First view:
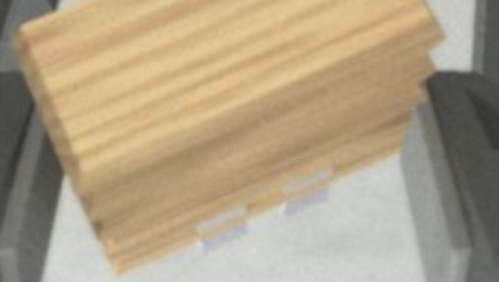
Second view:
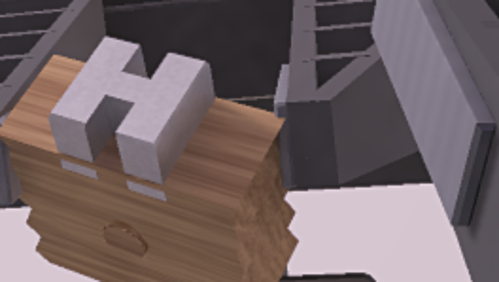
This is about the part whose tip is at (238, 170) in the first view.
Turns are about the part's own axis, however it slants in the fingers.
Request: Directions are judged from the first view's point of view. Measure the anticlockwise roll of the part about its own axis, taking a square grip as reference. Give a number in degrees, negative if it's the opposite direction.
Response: +24

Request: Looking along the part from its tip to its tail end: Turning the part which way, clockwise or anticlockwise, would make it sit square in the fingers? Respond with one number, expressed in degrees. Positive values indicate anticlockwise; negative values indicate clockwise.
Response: +24

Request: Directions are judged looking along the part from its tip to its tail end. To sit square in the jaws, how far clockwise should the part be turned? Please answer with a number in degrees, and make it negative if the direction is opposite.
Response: -24

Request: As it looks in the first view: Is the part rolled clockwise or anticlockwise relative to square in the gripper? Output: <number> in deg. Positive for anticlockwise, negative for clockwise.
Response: +24
